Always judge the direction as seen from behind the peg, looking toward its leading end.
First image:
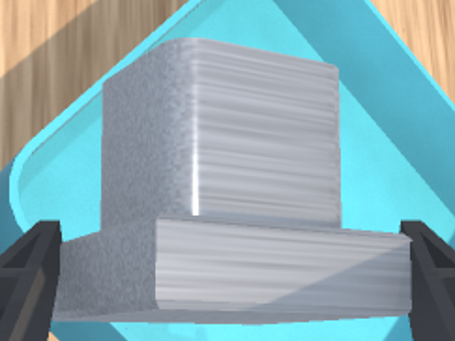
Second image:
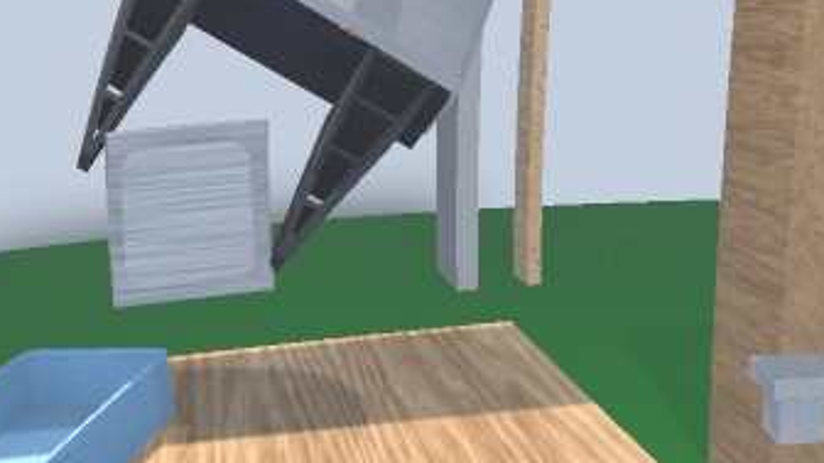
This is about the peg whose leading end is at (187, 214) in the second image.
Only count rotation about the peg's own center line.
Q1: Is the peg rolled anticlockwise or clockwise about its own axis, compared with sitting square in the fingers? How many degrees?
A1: clockwise, 31°
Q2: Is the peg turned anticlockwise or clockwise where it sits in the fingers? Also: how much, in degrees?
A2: clockwise, 31°
